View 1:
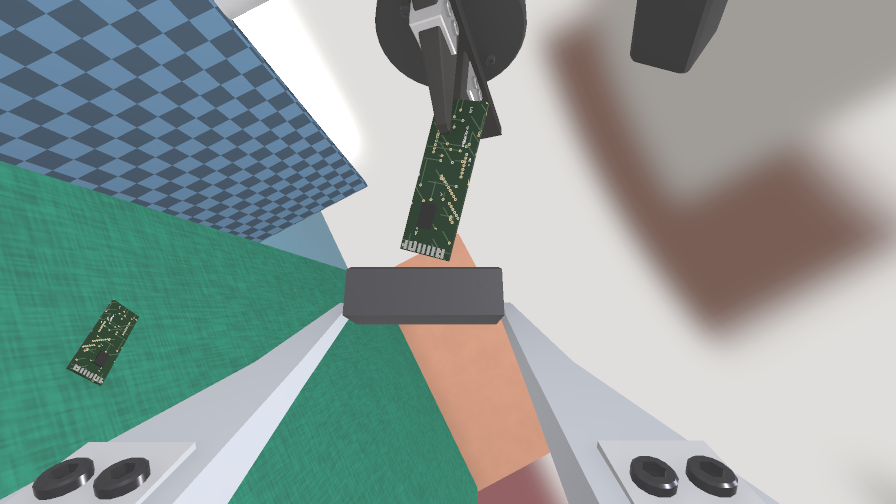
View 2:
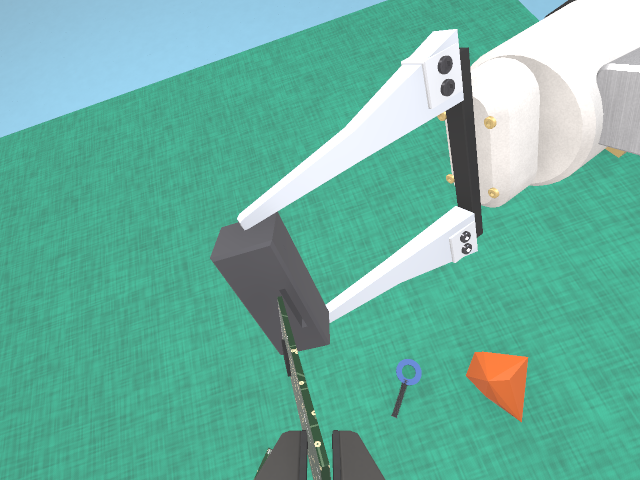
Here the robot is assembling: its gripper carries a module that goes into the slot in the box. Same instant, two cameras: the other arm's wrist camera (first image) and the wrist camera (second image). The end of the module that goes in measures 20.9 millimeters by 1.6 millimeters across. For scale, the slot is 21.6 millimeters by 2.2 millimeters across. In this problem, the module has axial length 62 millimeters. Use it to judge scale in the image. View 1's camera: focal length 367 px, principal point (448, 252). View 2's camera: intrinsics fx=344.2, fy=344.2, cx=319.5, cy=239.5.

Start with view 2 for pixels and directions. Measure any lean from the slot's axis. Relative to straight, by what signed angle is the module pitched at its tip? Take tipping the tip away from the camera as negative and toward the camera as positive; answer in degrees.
-22°

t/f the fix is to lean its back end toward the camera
false

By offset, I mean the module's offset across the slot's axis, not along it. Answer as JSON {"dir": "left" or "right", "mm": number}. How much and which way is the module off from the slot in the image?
{"dir": "left", "mm": 3.4}

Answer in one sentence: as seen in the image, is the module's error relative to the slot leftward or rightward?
Its error is leftward.

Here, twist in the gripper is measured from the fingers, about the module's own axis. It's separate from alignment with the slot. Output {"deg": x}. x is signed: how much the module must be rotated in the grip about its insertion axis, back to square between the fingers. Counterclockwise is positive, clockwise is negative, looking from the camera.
{"deg": -5}

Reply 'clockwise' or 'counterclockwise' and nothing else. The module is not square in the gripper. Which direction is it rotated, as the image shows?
counterclockwise

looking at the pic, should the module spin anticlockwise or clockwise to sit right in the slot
anticlockwise

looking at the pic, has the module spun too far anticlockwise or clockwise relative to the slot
clockwise

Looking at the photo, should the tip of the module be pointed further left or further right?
It should be pointed further right.
